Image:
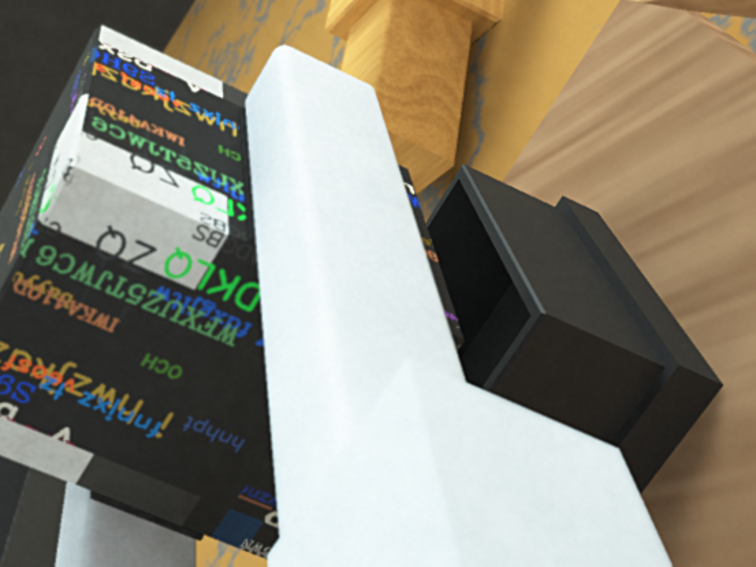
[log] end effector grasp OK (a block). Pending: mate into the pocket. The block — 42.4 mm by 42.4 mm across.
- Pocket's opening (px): x=420, y=346
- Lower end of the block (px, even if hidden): x=359, y=357
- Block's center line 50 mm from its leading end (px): x=42, y=220
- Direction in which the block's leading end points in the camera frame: [0.89, 0.42, 0.18]
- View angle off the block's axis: 67°
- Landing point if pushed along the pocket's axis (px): x=472, y=405

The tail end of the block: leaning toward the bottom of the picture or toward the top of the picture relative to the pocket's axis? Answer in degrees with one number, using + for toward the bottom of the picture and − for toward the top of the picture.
0

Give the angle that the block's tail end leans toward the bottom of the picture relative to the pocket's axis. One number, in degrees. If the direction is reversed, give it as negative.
0

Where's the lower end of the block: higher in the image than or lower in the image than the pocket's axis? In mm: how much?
Lower, 5 mm

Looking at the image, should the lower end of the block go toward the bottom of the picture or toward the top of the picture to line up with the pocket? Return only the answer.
Up

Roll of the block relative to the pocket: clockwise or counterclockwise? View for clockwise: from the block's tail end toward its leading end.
Clockwise

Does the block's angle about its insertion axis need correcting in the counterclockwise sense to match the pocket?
Yes.

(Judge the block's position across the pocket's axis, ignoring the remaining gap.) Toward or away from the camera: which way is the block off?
Toward the camera

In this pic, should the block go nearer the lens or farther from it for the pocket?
Farther
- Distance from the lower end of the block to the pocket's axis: 24 mm
